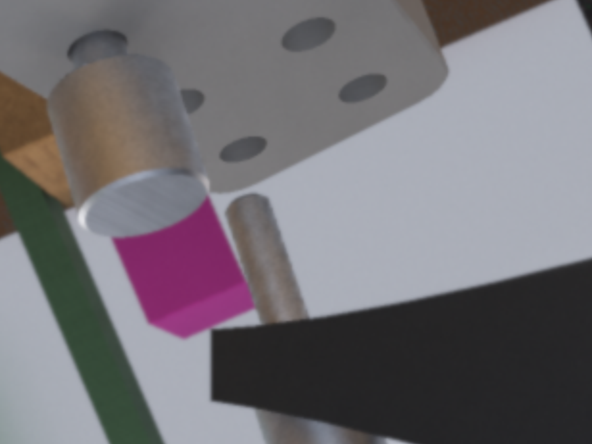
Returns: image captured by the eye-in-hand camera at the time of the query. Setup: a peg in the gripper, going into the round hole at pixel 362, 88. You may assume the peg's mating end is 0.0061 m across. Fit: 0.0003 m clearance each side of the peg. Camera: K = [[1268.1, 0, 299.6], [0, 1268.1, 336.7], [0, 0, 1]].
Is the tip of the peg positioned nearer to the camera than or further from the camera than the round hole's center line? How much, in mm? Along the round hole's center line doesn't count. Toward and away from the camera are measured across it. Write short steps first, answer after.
Leading end at [245, 201], round hole at [362, 88]
Gap along the axis ≈ 9.4 mm
Pushed straight in, it lands at [224, 138]
Its miss has a component of 0.0 px further from the camera
Scale that way ≈ 3.52 px/mm
Offset = 0.0 / 3.52 = 0.0 mm
Answer: 0.0 mm

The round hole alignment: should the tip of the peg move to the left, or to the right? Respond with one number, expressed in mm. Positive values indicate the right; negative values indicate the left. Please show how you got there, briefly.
Leading end at [245, 201], round hole at [362, 88]
Gap along the axis ≈ 9.4 mm
Pushed straight in, it lands at [224, 138]
Its miss has a component of 147.2 px to the left
Scale that way ≈ 7.66 px/mm
Offset = 147.2 / 7.66 = 19.2 mm
Answer: 19.2
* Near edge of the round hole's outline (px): [360, 76]
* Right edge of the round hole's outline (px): [387, 79]
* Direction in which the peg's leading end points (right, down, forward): [-0.30, -0.90, 0.30]
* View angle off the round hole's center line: 63 degrees
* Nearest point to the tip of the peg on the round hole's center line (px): [386, 150]
